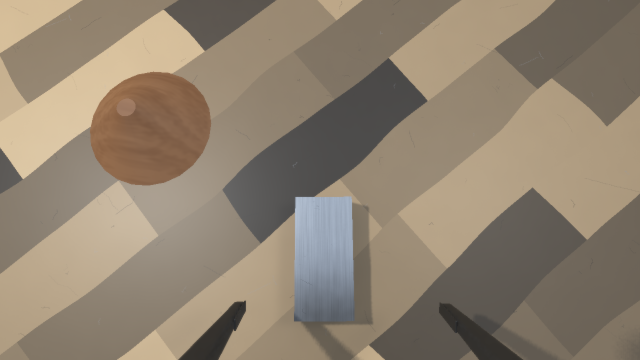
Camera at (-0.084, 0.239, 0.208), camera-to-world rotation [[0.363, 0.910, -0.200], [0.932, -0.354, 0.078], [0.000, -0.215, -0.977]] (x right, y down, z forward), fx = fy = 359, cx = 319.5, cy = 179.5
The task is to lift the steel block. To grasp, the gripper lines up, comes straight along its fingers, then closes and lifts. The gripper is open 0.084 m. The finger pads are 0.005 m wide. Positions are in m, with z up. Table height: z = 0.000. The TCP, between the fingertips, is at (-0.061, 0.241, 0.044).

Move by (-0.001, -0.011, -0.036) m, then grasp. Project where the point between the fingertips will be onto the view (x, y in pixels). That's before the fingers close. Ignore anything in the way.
(319, 303)

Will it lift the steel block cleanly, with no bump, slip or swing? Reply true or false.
true

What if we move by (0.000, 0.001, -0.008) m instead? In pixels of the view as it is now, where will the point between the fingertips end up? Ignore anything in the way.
(343, 303)
